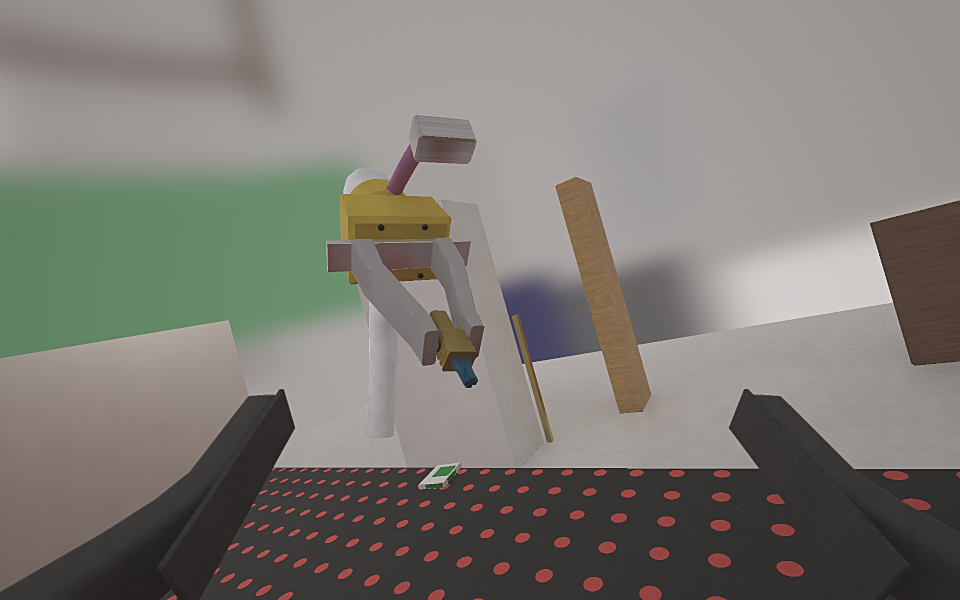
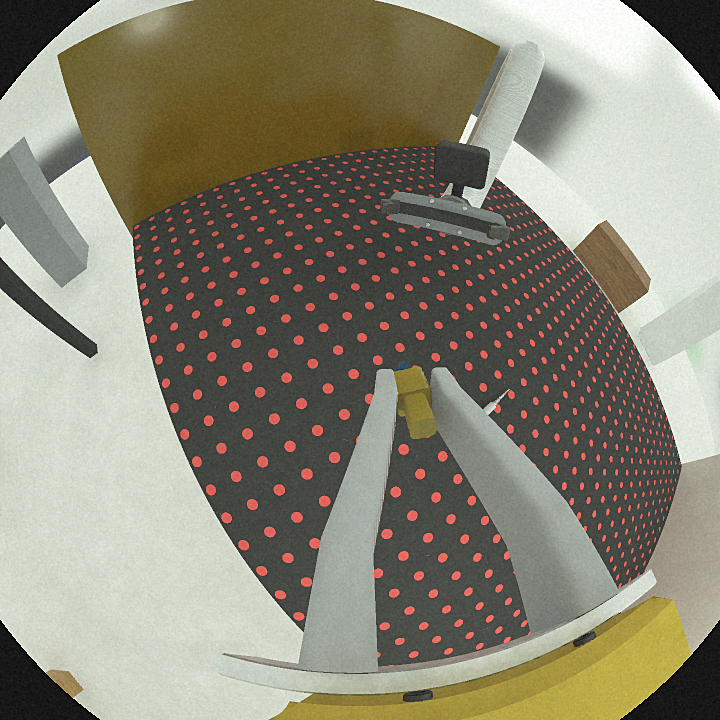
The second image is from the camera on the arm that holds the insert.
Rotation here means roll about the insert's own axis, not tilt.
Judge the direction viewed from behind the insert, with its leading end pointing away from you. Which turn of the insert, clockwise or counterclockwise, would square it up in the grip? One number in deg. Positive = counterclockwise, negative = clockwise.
-11

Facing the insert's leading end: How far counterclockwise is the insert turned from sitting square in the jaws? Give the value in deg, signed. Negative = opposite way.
-11

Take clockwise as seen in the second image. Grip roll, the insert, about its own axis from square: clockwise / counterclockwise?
Counterclockwise
